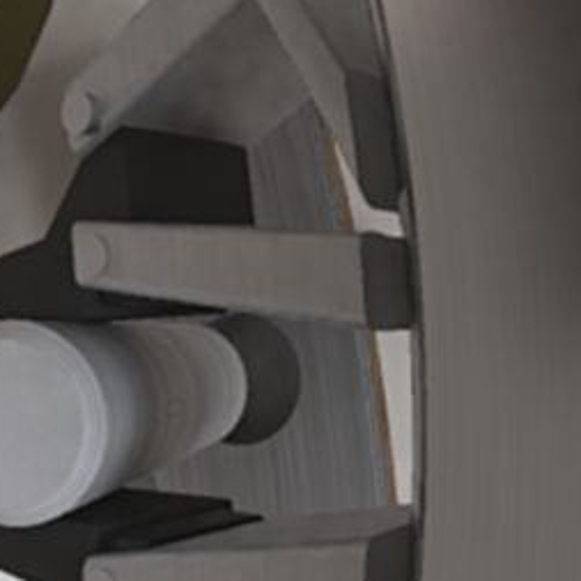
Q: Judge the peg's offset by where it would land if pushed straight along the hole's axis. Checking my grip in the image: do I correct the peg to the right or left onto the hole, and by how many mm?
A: Right, 4 mm

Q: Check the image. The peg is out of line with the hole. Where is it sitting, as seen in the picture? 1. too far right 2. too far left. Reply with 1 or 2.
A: 2
